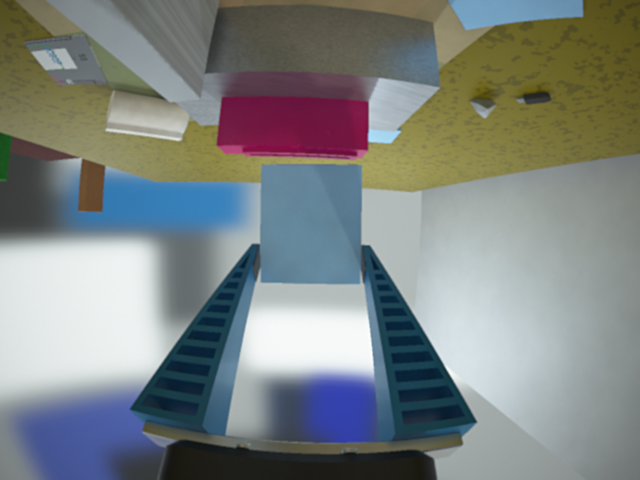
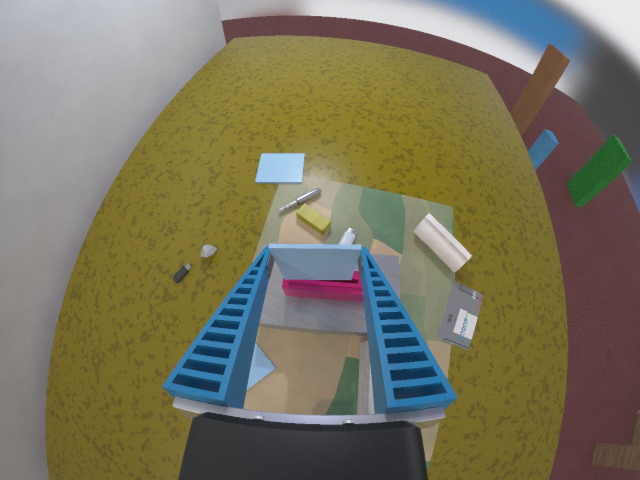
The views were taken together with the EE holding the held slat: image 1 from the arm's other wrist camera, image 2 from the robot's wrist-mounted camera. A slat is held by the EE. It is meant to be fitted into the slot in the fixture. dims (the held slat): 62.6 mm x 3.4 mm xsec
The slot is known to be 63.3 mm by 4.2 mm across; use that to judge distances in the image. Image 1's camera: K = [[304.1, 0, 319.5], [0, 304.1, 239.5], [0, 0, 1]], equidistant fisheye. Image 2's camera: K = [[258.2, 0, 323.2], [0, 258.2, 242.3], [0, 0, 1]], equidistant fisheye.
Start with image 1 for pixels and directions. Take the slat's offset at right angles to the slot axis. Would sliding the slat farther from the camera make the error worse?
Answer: No
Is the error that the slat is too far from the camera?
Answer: No
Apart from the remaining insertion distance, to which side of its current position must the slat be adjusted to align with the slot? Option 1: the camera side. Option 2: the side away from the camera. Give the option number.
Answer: 2
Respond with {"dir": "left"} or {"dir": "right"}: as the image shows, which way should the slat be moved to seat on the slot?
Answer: {"dir": "left"}
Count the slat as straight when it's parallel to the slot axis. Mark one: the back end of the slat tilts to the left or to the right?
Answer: right
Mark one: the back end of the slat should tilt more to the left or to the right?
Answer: left
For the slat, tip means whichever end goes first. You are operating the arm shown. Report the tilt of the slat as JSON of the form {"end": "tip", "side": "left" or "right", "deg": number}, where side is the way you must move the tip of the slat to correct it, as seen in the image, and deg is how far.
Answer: {"end": "tip", "side": "right", "deg": 1.6}
